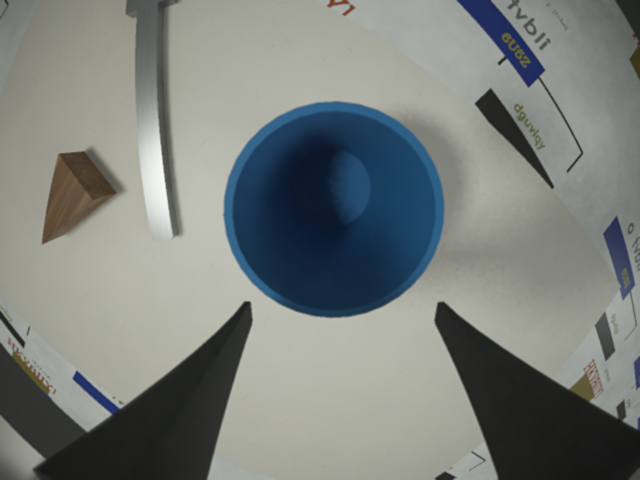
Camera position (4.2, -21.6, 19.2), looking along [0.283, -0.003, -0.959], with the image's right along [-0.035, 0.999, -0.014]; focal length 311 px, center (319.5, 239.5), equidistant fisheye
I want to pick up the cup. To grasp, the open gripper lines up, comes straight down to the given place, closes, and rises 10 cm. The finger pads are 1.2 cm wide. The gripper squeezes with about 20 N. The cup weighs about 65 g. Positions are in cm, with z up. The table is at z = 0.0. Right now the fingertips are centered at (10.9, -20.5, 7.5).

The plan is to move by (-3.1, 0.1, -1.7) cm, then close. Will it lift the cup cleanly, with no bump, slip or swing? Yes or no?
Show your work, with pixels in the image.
Open fingertips: (259, 234) and (435, 236)
Their height above the table: 5.8 cm
Way in: a finger hits the cup at (244, 266).
Answer: No
